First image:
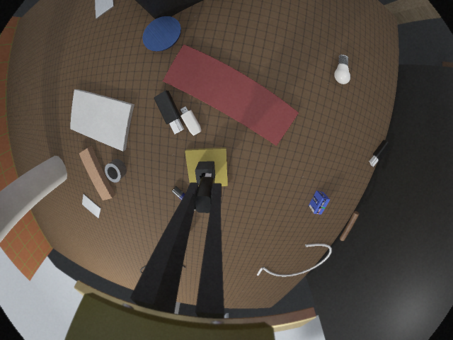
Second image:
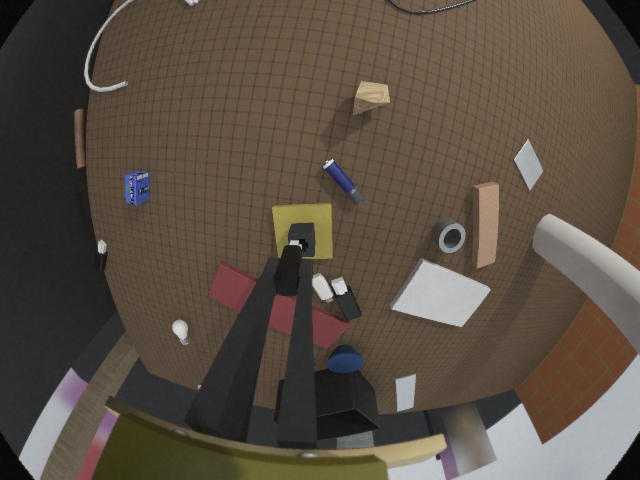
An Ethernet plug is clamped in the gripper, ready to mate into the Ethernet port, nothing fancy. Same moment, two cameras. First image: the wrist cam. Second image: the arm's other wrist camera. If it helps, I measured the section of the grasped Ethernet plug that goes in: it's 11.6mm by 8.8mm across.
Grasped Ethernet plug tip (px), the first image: [208, 177]
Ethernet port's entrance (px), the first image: [204, 177]
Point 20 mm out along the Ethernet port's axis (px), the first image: [202, 186]
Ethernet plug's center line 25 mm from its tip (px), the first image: [206, 189]
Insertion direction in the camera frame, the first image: [0.00, -0.41, 0.91]
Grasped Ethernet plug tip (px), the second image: [294, 247]
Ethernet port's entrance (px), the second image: [301, 245]
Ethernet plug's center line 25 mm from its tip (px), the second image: [291, 262]
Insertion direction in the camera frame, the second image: [0.00, -0.41, 0.91]
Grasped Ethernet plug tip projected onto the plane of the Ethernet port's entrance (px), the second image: [295, 246]
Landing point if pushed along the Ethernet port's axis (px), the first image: [208, 177]
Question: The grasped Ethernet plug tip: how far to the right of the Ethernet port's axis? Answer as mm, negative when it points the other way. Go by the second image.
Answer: -4.9
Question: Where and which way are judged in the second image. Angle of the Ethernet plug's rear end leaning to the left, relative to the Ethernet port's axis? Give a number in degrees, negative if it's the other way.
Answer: 0
